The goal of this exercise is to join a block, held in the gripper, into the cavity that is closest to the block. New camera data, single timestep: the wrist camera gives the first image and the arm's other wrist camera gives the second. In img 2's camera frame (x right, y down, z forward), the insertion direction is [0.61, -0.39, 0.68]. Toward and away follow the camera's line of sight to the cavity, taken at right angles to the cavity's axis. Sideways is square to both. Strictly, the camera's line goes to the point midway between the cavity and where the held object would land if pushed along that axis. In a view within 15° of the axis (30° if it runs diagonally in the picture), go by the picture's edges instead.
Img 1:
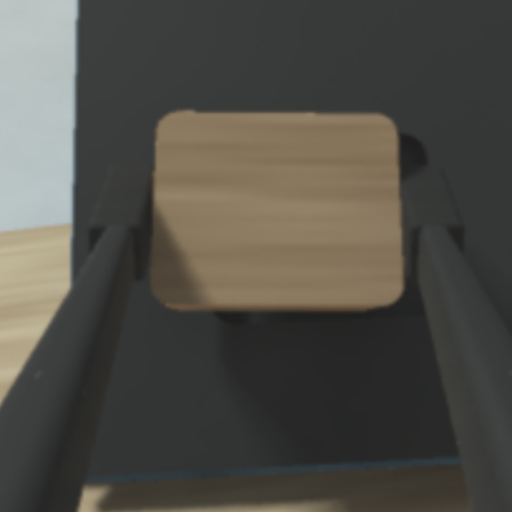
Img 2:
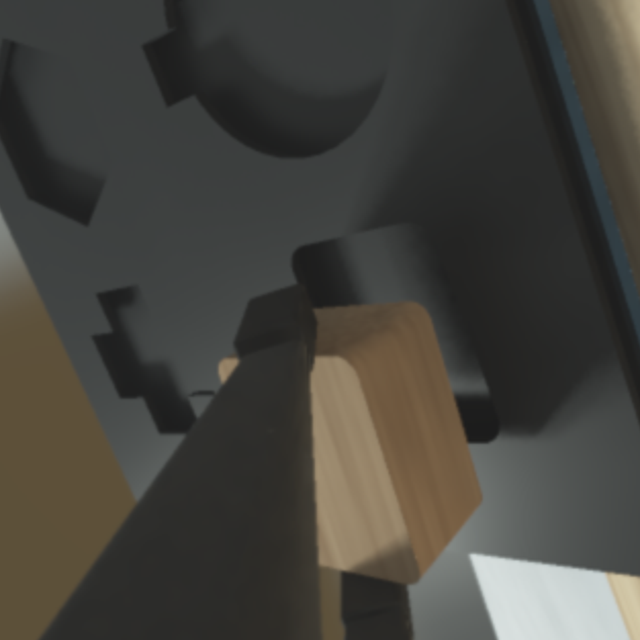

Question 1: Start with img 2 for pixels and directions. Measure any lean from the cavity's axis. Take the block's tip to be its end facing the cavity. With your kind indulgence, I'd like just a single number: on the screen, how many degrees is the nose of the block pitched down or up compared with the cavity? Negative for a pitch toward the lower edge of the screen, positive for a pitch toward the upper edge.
-2°
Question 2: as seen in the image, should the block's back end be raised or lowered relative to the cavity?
it should be lowered.
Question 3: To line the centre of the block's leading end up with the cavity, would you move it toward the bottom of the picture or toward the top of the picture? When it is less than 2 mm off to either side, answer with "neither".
up
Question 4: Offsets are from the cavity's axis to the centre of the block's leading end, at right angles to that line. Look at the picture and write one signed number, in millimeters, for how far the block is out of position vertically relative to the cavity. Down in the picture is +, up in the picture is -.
+8.9 mm
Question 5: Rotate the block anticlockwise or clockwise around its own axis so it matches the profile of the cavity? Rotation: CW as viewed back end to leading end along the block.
anticlockwise
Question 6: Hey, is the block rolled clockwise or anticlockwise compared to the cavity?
clockwise
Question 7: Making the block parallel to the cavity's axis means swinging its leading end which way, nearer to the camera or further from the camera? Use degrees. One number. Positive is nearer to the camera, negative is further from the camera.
1
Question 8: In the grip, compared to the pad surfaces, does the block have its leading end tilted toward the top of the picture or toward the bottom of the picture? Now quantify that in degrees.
3° down
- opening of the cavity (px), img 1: [321, 225]
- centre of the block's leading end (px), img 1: [272, 221]
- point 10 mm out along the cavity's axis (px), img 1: [323, 219]
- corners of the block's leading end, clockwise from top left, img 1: [165, 138], [377, 140], [383, 309], [159, 309]
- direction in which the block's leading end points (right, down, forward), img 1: [-0.05, 0.33, 0.94]
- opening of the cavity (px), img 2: [389, 341]
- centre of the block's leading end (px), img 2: [384, 405]
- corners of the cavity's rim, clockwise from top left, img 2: [283, 249], [426, 217], [507, 444], [360, 441]
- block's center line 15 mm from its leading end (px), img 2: [342, 443]
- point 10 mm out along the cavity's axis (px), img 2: [363, 364]
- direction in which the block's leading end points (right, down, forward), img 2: [0.62, -0.36, 0.70]
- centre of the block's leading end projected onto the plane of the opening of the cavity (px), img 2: [405, 386]
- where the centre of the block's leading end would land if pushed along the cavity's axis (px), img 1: [272, 226]
